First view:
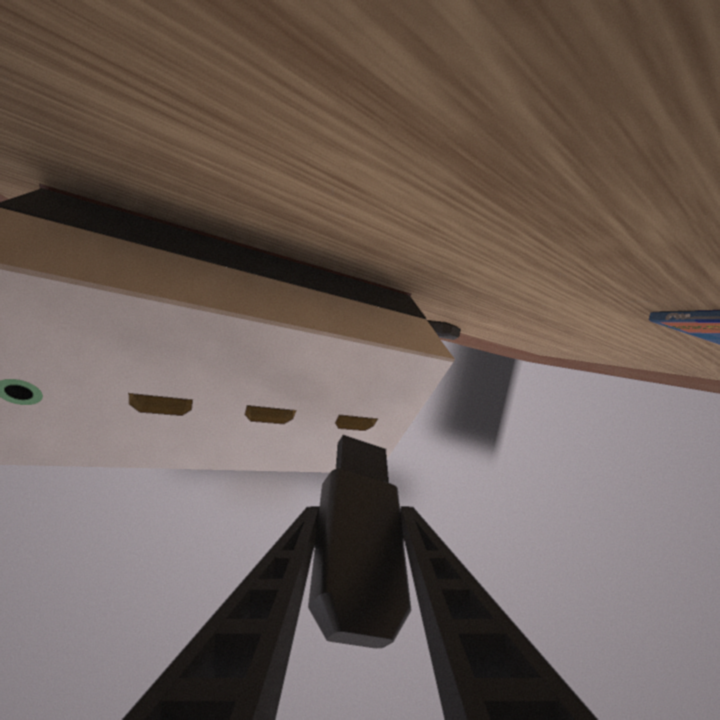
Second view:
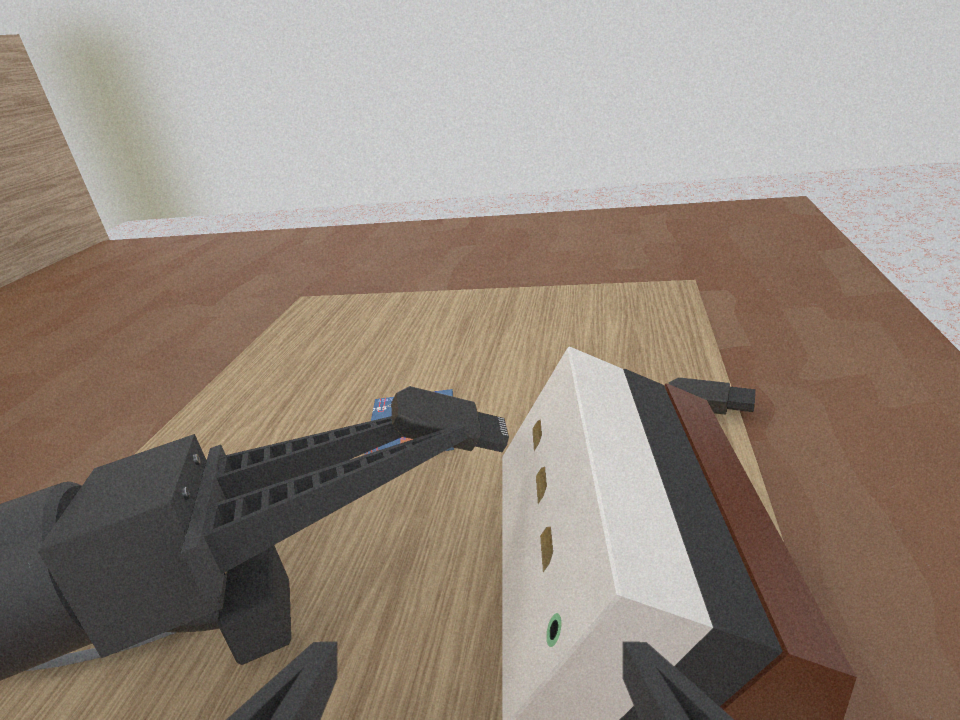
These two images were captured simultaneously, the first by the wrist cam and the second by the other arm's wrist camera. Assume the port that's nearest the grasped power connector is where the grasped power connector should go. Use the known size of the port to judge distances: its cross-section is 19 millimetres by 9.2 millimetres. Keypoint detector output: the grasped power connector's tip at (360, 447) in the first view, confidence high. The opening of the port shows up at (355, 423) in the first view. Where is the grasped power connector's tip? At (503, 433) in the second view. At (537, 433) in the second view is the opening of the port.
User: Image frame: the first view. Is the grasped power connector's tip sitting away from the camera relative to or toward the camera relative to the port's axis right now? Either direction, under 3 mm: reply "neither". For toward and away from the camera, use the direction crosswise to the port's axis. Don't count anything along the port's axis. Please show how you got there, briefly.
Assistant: The first view: tip at (360, 447), port at (355, 423)
The second view: tip at (503, 433), port at (537, 433)
Let g be the gap along the axis, d the offset away from the first view's camera, and s the offset to the right in the first view
s ≈ -0.7 mm
In the first view it looks 9.4 mm out along the axis: 0.78 g + 0.62 d = 9.4
In the second view it looks 5.9 mm across the axis (down is positive): -1.0 d - 0.03 s = 5.9
Solving: g = 16.7 mm, d = -5.9 mm
So: toward
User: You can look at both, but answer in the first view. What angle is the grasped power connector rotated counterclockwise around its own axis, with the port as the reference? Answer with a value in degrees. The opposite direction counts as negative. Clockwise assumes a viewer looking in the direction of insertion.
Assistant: -5
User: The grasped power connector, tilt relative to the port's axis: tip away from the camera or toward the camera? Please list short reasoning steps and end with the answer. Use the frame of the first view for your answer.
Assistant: If it were straight, the grasped power connector would be seen about 56° from end-on
It's seen about 50° from end-on
Its tail end leans 56 - 50 = 6° toward the camera, so its tip points away from the camera
So: away
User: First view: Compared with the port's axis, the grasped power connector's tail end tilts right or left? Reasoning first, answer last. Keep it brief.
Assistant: Tip at (360, 447)
50 mm back along its center line: (360, 606)
If it were straight, that would be at (401, 606)
The difference has a component of 39.0 px left
At about 3.92 px/mm, that's 39.0 / 3.92 = 9.9 mm
Its tail end leans asin(9.9 / 50) = 11° that way, so its tip points right
So: left
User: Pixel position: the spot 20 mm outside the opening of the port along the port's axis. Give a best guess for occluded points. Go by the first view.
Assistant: (366, 462)
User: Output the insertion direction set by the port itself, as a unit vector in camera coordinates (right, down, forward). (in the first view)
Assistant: [-0.22, -0.62, 0.76]
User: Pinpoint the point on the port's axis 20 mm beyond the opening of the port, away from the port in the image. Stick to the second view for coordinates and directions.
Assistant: (500, 419)
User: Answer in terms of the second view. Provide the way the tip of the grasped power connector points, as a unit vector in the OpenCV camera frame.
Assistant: [0.90, 0.25, 0.37]
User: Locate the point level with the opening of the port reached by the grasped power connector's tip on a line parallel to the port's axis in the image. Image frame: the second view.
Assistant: (533, 444)
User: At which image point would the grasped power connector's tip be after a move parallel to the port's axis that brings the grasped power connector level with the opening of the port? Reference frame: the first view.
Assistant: (351, 415)
